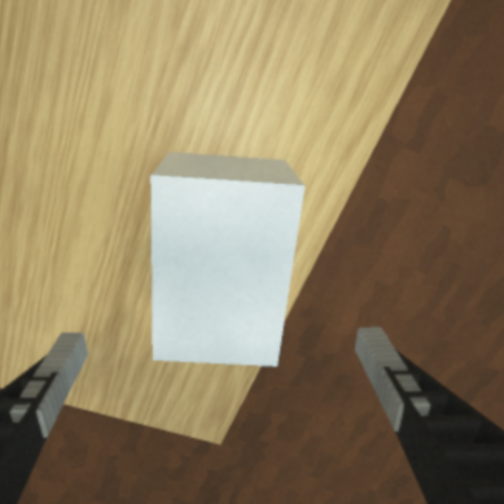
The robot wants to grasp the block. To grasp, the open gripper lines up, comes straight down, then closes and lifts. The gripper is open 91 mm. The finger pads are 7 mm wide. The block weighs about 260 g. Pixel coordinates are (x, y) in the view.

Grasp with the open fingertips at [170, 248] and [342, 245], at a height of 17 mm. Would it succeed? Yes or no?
No
